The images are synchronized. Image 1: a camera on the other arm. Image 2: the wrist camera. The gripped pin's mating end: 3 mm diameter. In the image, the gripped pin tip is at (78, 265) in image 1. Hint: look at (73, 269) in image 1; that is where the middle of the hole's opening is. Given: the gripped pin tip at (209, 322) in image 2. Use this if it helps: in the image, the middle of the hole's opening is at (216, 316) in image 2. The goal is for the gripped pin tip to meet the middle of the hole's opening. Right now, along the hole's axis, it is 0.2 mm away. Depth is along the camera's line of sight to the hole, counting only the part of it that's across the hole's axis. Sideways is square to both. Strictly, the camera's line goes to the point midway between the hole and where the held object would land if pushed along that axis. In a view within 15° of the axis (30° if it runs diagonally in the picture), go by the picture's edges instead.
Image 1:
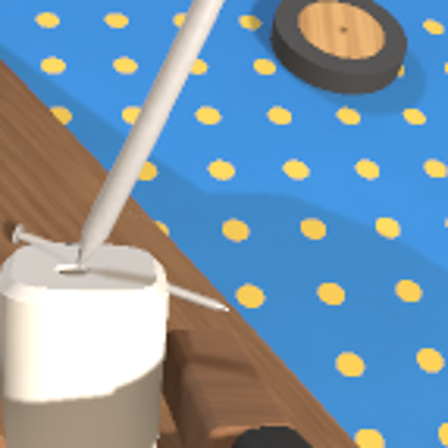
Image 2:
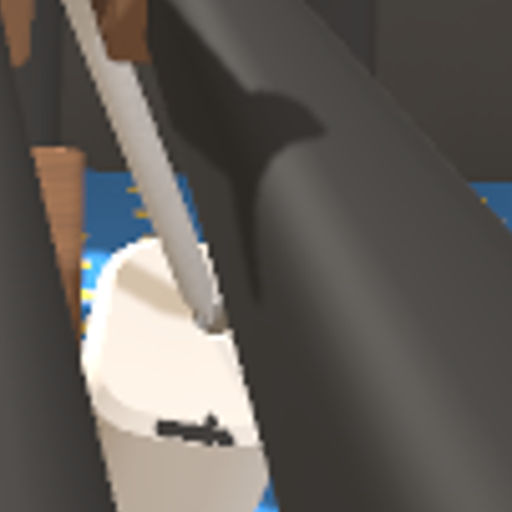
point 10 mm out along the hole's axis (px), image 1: (76, 184)
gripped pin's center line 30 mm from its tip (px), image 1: (194, 30)
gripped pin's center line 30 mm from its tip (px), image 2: (117, 84)
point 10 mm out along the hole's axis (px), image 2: (235, 253)
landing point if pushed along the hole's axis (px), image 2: (209, 323)
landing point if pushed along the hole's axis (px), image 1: (78, 267)
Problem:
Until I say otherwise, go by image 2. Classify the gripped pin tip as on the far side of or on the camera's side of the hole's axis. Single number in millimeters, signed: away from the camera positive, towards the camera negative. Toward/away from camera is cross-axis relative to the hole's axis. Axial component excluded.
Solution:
-0.9
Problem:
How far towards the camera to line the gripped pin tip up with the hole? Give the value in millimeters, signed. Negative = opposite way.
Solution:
-0.9
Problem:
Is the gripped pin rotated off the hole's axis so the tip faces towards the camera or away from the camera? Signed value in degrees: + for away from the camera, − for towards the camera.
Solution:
-2
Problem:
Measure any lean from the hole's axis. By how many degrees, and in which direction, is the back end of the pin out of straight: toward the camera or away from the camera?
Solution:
2°, away from the camera
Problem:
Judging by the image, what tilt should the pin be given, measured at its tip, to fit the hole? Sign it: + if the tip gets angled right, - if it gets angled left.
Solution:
-23°
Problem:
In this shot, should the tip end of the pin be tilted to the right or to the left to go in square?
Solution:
It should be tilted to the left.
